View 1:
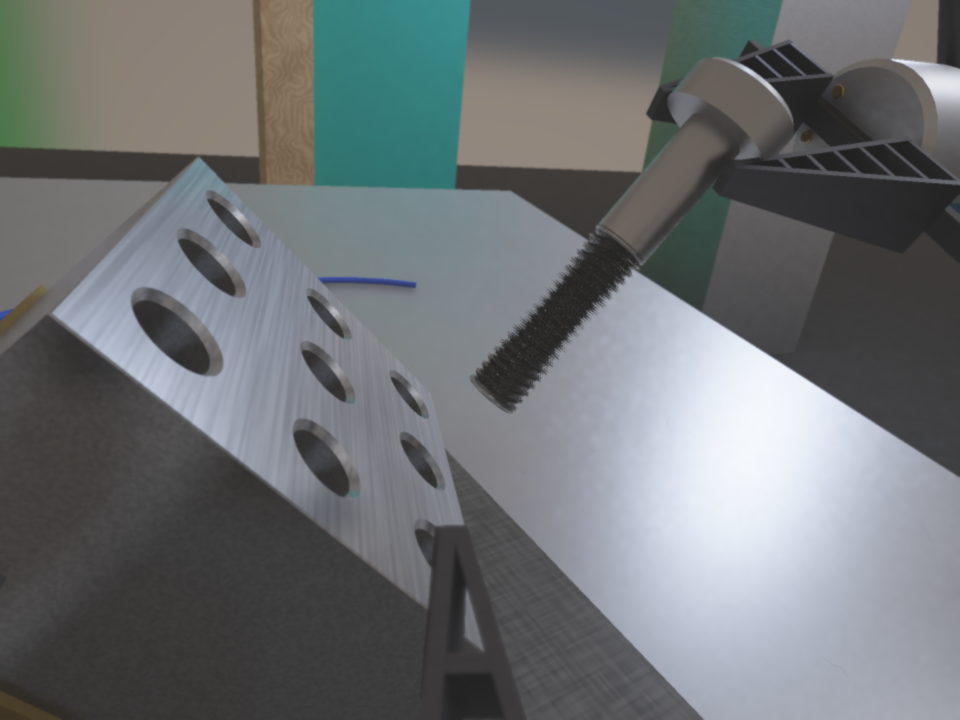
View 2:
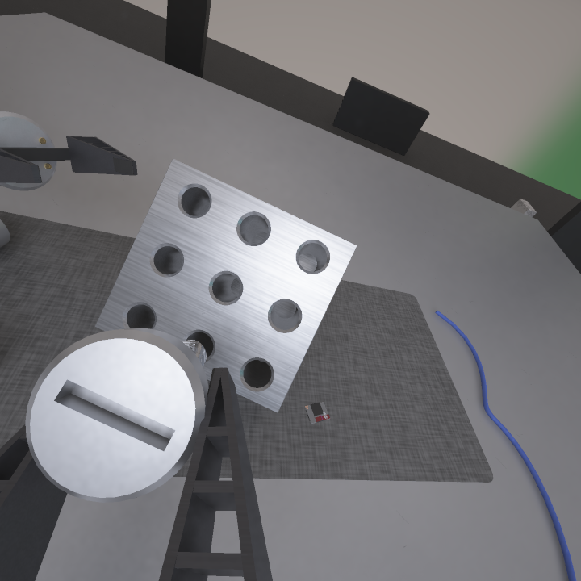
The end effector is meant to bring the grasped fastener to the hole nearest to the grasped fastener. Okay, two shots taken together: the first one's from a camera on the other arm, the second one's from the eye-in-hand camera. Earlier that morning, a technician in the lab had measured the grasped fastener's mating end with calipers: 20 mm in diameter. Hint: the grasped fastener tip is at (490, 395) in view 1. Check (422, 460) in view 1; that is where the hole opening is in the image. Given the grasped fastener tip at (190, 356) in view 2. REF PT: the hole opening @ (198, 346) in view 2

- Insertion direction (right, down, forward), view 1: [-0.78, 0.60, 0.14]
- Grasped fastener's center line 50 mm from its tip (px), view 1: (589, 280)
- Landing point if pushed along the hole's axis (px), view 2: (203, 345)
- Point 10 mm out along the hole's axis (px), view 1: (445, 443)
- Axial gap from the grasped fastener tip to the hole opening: 31.7 mm
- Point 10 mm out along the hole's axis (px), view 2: (194, 349)
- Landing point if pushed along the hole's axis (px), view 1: (417, 450)
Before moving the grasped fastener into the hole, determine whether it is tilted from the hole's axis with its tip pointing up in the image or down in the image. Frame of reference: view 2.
Down
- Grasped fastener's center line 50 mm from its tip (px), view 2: (175, 367)
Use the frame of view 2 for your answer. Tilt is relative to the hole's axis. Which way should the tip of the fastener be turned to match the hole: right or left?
Right
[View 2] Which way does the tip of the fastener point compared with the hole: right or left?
Left
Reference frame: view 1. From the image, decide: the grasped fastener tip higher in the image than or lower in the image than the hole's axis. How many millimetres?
Higher, 3.8 mm
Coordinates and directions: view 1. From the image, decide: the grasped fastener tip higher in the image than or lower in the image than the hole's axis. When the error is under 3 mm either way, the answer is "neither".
Higher
